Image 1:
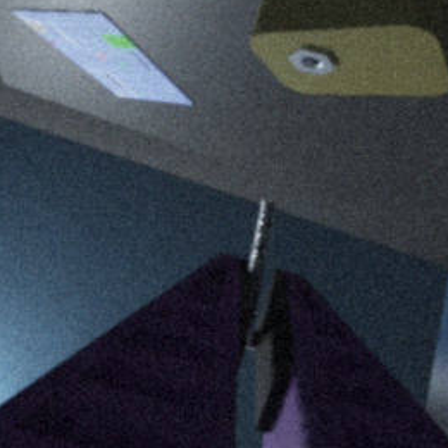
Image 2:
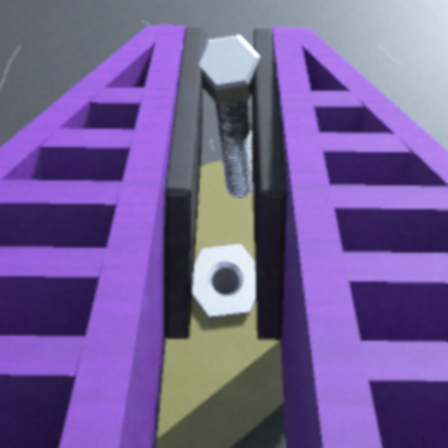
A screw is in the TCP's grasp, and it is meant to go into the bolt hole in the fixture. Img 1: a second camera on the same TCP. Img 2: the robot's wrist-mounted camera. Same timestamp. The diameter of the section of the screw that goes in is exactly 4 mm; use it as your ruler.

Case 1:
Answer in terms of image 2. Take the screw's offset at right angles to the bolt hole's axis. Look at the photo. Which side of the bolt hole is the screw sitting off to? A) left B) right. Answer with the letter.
B
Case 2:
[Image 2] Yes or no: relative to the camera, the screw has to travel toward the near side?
No
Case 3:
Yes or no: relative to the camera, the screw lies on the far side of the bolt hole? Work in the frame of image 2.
No
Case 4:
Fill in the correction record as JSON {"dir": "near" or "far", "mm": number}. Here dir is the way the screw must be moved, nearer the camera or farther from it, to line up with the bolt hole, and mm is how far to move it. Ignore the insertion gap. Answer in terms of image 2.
{"dir": "far", "mm": 7.1}
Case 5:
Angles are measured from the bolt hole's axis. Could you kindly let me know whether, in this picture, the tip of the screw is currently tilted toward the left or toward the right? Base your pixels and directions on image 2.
The tip is tilted toward the right.
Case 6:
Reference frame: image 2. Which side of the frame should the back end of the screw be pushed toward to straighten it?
Right
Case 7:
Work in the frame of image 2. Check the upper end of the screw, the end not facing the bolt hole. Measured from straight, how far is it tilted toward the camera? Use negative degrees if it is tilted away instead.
8°
